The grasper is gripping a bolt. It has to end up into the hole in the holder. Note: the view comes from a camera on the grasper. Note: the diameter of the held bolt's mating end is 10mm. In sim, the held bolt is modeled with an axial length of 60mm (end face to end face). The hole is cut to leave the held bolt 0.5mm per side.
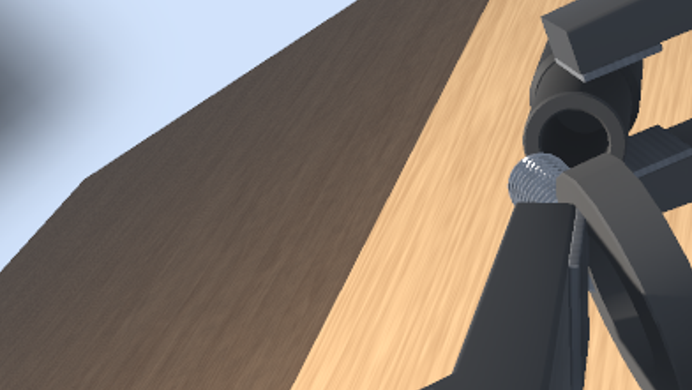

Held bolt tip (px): [537, 183]
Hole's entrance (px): [574, 143]
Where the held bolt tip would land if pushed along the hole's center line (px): [547, 150]
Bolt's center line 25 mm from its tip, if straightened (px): [518, 251]

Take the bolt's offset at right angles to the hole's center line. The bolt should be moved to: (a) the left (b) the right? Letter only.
b

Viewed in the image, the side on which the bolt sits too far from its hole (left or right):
Left

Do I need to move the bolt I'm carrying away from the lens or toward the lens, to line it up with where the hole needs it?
I need to move it toward the lens.

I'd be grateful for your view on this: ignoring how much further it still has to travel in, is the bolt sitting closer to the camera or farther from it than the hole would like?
farther

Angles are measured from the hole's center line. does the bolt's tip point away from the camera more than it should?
yes
